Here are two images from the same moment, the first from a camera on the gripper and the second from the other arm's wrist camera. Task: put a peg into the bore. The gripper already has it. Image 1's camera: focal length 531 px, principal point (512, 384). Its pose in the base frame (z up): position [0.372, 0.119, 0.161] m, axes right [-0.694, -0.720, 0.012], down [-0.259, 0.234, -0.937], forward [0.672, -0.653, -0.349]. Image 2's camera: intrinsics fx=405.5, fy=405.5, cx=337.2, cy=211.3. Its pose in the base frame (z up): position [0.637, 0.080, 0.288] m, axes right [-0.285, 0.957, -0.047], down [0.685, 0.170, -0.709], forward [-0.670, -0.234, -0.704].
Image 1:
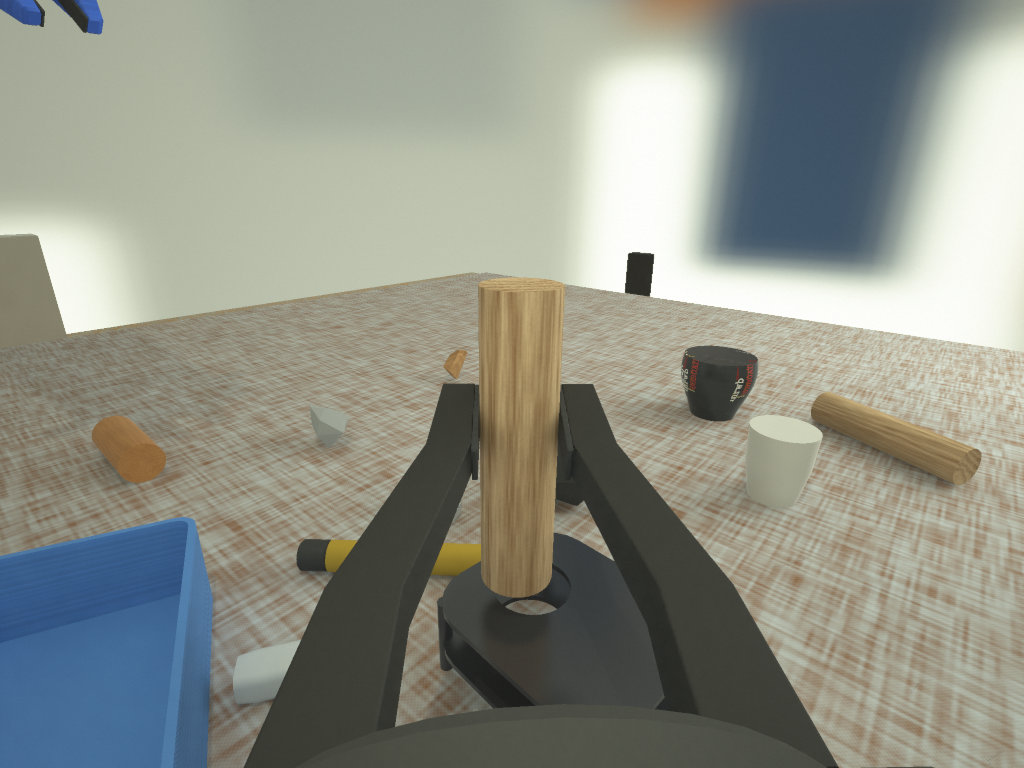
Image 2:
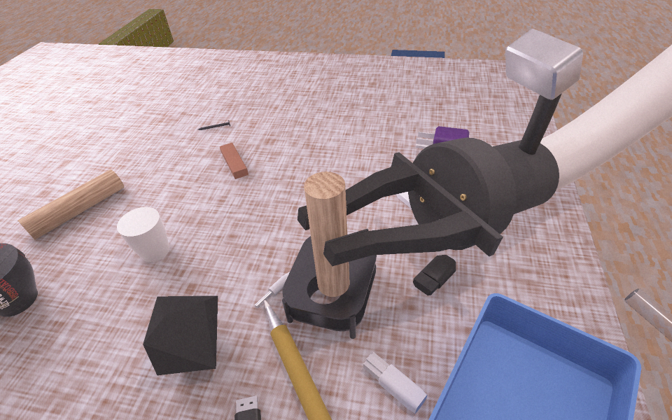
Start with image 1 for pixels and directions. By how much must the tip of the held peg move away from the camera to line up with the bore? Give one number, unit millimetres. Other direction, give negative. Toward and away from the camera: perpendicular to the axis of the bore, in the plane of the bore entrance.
5
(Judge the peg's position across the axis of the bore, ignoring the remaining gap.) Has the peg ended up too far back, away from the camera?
No
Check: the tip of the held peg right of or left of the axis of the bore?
Left
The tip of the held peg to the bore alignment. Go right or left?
Right
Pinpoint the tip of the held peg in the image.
(516, 572)
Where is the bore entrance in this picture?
(531, 585)
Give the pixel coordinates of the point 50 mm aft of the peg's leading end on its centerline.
(518, 437)
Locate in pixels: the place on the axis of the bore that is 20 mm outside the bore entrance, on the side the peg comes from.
(533, 537)
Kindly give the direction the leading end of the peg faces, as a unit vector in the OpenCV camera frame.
[-0.01, 0.94, 0.35]
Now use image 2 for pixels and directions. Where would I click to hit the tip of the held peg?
(333, 283)
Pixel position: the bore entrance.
(325, 288)
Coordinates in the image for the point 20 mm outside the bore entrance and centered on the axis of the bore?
(323, 272)
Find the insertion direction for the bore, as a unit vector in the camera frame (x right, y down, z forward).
[0.05, 0.71, 0.70]
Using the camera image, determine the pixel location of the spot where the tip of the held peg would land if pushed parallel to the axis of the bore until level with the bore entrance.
(334, 290)
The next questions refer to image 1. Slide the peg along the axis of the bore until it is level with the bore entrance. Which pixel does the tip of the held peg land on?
(515, 595)
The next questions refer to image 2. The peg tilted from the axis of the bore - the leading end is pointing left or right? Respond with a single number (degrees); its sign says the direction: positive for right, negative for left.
0
